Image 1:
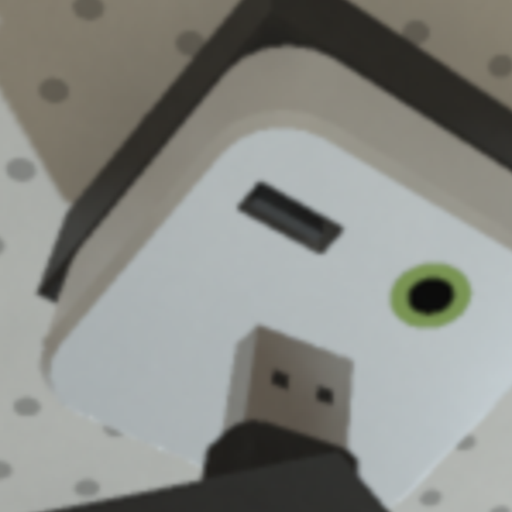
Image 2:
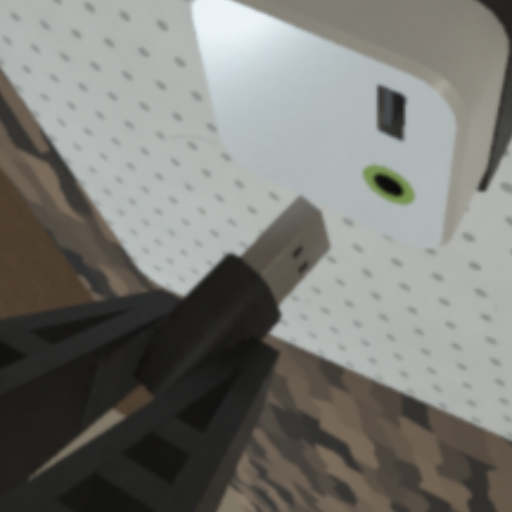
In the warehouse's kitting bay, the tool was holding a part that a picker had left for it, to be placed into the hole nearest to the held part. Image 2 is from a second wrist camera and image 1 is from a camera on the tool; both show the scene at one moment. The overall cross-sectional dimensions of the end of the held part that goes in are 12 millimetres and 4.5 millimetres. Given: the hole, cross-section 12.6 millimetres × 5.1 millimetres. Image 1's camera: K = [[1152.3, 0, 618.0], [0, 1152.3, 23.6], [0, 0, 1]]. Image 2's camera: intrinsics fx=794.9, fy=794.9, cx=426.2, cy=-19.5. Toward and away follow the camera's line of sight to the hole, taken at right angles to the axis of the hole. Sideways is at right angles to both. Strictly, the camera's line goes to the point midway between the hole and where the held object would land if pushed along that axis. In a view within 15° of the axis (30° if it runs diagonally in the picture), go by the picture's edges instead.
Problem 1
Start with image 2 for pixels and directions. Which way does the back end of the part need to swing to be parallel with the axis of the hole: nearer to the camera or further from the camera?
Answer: Nearer
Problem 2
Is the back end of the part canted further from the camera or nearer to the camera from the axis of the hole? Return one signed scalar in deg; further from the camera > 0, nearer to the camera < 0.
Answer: 9
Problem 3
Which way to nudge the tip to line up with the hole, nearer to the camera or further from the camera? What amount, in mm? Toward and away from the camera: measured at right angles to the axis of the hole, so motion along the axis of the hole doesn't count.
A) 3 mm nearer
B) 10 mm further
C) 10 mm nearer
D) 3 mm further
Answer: A
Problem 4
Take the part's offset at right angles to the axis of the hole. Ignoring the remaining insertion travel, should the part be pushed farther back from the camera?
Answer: No.
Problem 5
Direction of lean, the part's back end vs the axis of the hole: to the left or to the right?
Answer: Left
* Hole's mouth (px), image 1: (291, 218)
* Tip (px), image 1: (296, 351)
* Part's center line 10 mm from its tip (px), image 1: (286, 435)
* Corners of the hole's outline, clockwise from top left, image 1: (259, 179), (346, 228), (321, 256), (234, 208)
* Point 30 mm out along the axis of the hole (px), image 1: (278, 393)
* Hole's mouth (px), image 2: (391, 113)
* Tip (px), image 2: (316, 221)
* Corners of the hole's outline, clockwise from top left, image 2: (377, 83), (406, 95), (403, 142), (376, 130)
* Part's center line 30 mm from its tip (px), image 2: (154, 393)
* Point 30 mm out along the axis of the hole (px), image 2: (289, 271)
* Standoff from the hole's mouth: 21 mm
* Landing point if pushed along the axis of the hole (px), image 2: (382, 120)
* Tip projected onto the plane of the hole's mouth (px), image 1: (302, 238)
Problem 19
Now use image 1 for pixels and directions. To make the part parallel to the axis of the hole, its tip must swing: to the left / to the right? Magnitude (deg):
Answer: Left, 2 degrees
